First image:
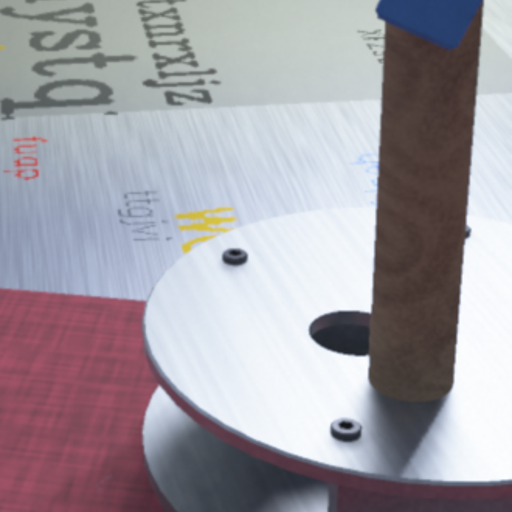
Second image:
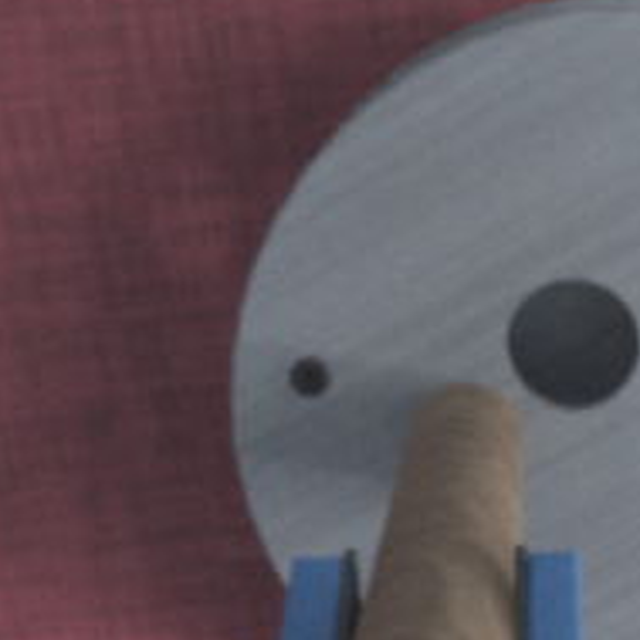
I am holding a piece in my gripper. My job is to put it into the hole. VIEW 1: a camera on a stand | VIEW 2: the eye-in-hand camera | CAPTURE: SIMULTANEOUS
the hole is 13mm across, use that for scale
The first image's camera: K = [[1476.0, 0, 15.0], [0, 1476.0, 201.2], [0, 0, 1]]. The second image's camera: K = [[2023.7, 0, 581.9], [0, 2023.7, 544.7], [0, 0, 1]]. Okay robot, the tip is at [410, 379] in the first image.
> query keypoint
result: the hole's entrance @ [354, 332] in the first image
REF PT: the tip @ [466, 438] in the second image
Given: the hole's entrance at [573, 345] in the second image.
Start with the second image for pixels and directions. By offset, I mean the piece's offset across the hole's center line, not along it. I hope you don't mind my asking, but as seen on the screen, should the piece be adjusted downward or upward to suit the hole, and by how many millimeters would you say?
Upward, 9.1 mm

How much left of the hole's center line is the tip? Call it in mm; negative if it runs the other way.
10.4

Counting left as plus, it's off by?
10.4 mm

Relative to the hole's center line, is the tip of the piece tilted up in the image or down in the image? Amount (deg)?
Down, 1.1 degrees

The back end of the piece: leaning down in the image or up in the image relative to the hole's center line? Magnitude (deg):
Up, 1.1 degrees

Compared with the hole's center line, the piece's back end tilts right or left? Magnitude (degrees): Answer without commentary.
Right, 0.3 degrees

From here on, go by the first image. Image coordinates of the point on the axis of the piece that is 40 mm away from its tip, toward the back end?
[428, 102]

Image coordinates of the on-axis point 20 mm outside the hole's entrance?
[362, 206]

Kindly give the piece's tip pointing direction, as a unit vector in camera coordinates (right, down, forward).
[0.06, 0.90, 0.42]

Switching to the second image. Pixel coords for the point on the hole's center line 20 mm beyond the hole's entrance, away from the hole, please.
[575, 398]

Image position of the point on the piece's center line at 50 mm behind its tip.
[441, 610]

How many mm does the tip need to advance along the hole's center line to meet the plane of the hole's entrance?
0.3 mm

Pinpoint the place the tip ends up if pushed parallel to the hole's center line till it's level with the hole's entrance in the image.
[466, 438]

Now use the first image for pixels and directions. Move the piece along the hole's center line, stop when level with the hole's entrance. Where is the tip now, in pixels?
[410, 380]

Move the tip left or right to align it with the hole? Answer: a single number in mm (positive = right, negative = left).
-8.0

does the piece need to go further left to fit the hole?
yes
